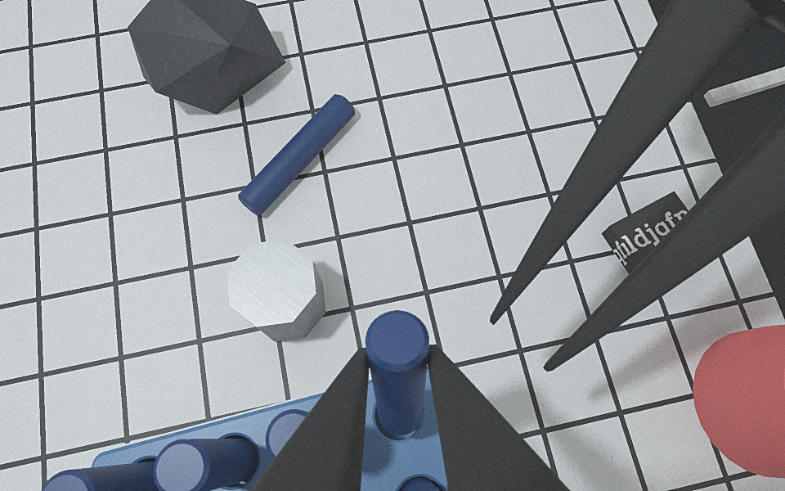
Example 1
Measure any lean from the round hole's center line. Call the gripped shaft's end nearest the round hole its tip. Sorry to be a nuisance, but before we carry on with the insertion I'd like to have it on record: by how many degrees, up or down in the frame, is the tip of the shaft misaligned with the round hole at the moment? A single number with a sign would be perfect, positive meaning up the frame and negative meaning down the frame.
-11°
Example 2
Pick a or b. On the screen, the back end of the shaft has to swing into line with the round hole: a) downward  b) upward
a
